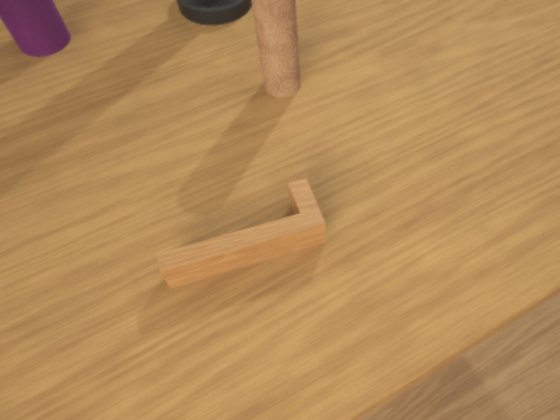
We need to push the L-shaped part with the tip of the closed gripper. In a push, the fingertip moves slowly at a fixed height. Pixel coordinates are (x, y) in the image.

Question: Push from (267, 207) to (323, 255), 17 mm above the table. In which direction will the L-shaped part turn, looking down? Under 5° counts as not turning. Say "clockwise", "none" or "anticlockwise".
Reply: clockwise
